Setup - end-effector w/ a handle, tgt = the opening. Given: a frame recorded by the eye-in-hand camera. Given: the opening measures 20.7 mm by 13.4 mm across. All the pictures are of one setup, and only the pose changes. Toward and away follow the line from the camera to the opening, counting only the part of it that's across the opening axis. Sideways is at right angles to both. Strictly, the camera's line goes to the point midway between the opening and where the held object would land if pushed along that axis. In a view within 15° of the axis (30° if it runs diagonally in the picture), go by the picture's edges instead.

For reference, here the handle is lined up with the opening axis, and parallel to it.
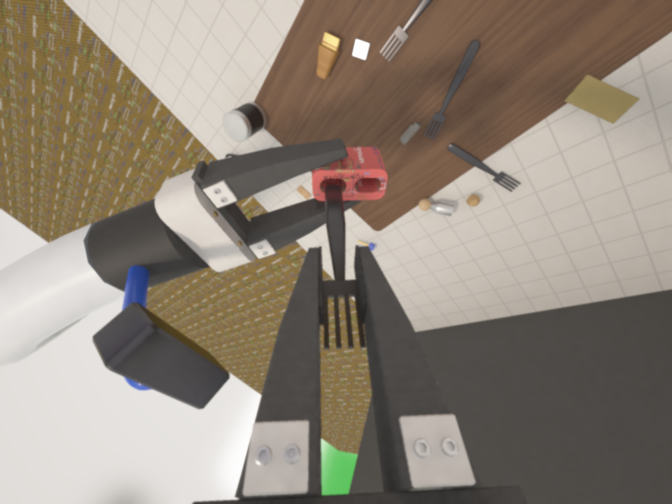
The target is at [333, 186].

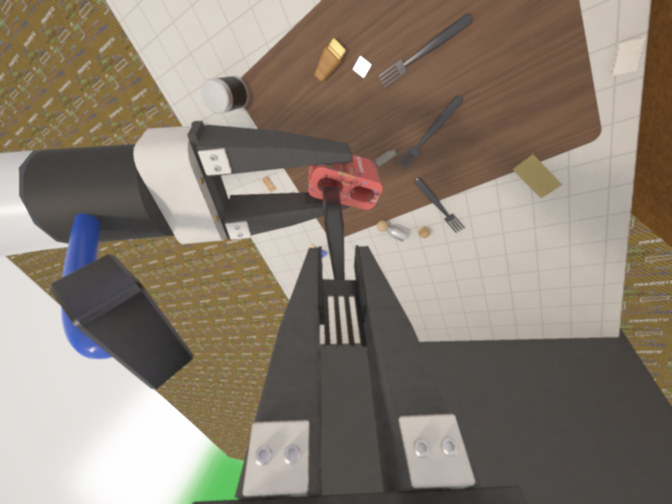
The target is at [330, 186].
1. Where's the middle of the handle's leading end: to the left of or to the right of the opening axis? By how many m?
0.000 m
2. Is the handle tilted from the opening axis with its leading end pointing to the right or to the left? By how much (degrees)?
left, 1°
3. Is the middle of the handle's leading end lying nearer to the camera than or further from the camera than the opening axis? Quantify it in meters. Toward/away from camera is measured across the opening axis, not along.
0.000 m
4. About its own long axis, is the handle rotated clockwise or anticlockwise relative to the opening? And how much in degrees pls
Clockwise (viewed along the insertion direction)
anticlockwise, 12°
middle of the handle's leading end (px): [330, 188]
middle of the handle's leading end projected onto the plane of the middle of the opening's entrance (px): [330, 186]

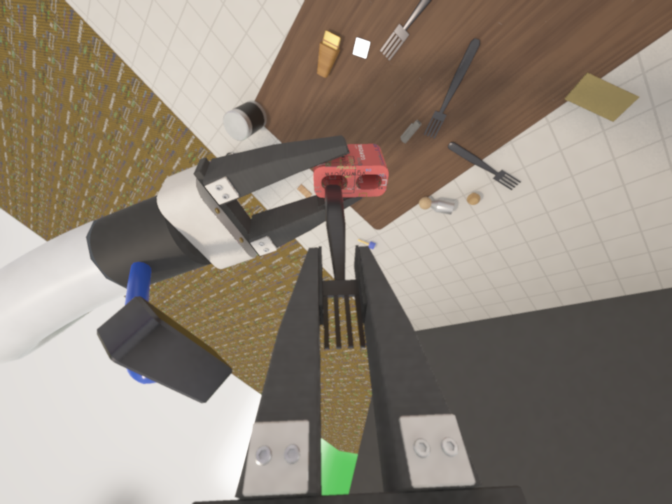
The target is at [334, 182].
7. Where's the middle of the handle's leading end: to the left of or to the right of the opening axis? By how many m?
left, 0.001 m
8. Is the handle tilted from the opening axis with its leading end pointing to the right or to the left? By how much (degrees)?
0°
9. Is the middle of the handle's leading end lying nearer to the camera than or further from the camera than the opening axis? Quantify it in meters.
further, 0.001 m
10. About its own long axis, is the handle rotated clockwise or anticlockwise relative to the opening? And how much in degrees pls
0°
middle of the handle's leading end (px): [333, 186]
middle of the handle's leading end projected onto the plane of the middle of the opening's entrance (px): [332, 184]

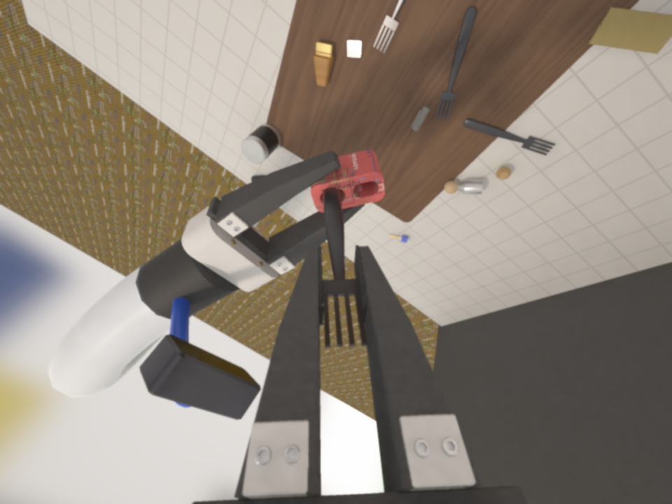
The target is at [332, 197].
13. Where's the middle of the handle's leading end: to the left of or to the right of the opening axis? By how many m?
left, 0.001 m
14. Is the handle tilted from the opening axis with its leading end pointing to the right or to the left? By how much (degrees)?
left, 1°
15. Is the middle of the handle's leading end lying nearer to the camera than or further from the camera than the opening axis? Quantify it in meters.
nearer, 0.008 m
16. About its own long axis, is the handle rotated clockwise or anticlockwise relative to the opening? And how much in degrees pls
clockwise, 13°
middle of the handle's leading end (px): [330, 189]
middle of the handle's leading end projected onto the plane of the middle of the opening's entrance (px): [330, 188]

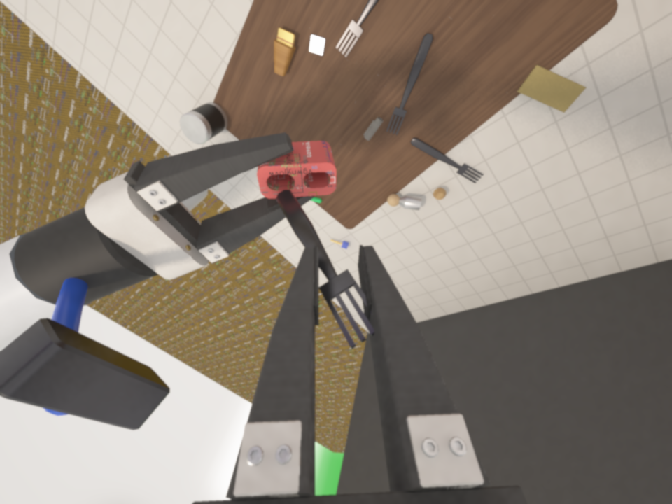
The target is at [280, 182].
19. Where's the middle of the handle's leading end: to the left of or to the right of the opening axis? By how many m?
right, 0.001 m
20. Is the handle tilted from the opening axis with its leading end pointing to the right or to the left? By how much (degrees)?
left, 17°
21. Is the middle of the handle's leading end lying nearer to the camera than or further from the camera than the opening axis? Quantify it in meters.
further, 0.008 m
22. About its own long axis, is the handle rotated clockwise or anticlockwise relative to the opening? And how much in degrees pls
anticlockwise, 22°
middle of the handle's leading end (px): [282, 193]
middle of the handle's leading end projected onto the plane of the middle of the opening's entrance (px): [282, 192]

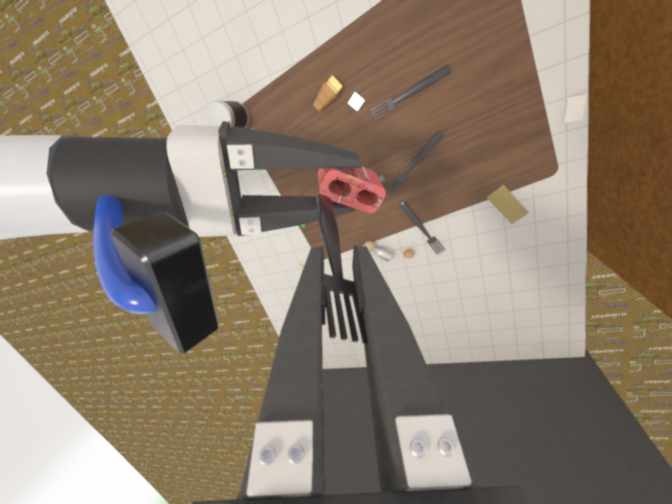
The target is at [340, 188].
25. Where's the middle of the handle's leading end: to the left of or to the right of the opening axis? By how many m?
left, 0.015 m
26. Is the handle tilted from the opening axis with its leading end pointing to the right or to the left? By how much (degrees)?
left, 1°
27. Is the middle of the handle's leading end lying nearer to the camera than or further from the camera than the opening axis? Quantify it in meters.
nearer, 0.007 m
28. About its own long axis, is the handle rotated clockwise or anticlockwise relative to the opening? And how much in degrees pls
clockwise, 2°
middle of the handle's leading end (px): [323, 196]
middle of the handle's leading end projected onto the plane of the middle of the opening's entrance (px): [321, 184]

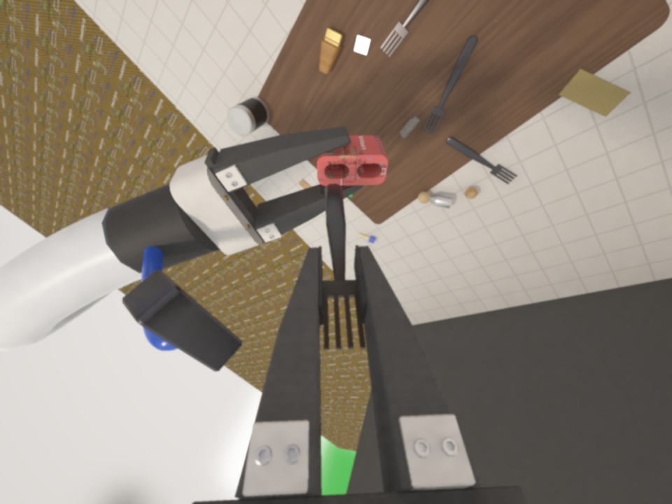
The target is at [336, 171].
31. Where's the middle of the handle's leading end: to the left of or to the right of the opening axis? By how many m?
left, 0.004 m
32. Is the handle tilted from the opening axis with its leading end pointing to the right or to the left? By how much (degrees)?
0°
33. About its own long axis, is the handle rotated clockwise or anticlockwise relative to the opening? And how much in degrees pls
0°
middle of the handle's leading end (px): [333, 185]
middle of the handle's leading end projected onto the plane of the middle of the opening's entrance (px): [332, 171]

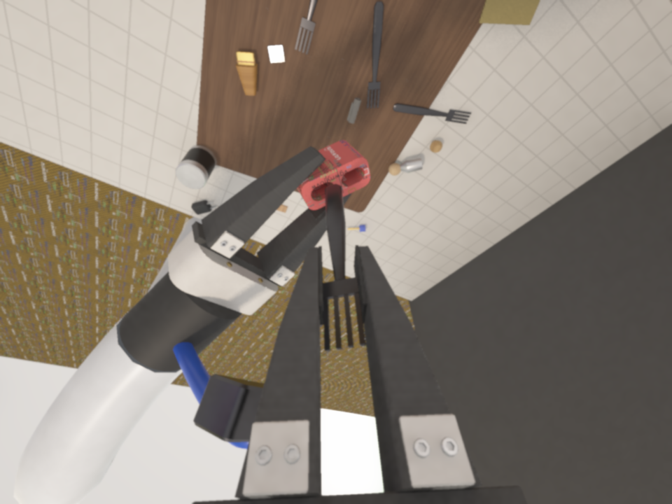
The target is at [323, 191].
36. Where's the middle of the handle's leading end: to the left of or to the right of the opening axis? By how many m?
right, 0.009 m
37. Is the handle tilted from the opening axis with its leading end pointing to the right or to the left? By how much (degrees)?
right, 18°
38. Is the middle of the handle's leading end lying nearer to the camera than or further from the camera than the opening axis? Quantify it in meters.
nearer, 0.002 m
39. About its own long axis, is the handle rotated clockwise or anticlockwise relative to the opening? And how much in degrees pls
clockwise, 3°
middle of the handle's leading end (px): [333, 186]
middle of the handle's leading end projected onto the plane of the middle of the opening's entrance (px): [330, 183]
